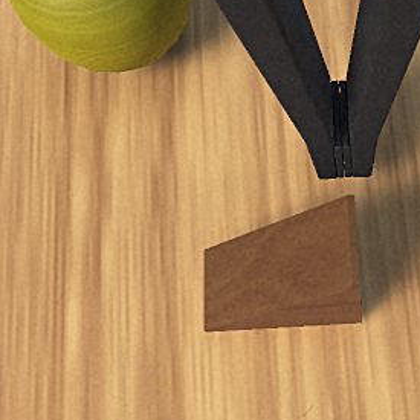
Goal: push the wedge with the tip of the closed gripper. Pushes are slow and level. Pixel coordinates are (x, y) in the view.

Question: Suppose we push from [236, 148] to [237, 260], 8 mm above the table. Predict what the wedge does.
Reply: It slides, and turns counterclockwise by about 35° (seen from above).

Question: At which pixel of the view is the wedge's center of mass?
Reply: [300, 273]

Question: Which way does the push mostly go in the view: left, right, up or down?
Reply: down
